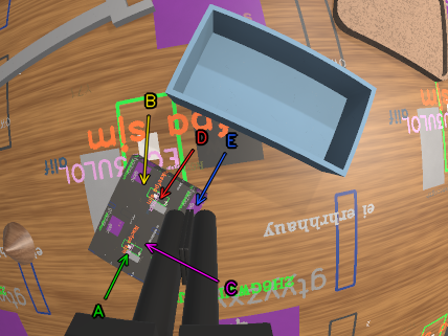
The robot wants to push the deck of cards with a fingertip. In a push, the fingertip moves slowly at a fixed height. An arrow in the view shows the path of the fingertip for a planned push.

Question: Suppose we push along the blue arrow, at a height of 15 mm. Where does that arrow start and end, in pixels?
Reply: From (225, 153) to (197, 203)

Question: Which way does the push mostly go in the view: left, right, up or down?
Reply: down

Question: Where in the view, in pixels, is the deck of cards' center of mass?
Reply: (144, 223)

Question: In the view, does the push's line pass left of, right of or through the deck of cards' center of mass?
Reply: Right of it

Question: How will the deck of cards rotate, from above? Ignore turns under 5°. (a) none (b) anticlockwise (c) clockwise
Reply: c
